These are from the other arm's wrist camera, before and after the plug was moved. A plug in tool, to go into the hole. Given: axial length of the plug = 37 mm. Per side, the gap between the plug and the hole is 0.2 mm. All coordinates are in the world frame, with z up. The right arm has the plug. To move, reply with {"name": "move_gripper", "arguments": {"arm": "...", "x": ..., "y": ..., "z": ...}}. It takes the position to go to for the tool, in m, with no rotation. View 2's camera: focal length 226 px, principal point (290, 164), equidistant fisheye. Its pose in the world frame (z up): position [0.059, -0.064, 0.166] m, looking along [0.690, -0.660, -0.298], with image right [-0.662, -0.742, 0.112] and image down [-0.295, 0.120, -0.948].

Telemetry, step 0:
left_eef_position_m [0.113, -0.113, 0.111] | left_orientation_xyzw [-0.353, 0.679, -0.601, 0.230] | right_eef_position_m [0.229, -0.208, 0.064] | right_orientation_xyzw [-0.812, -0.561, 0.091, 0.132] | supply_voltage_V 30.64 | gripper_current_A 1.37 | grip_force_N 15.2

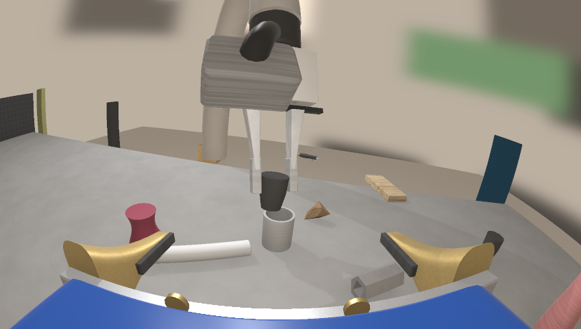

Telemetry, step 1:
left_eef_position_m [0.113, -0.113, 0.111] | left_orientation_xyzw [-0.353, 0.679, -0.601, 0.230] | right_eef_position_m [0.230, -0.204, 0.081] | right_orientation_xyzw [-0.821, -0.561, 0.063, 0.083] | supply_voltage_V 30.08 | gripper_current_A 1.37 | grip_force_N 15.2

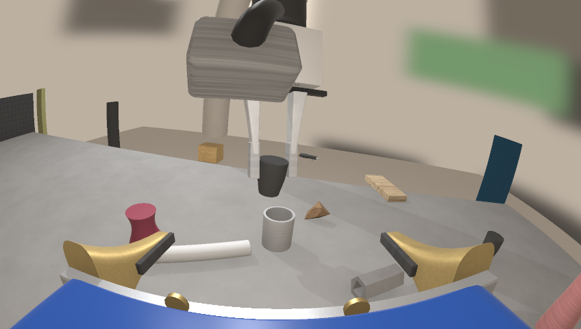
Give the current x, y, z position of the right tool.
[0.230, -0.204, 0.081]
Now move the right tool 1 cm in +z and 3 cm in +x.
{"name": "move_gripper", "arguments": {"arm": "right", "x": 0.260, "y": -0.204, "z": 0.091}}
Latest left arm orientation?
[-0.353, 0.679, -0.601, 0.230]
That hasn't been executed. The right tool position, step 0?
[0.229, -0.208, 0.064]
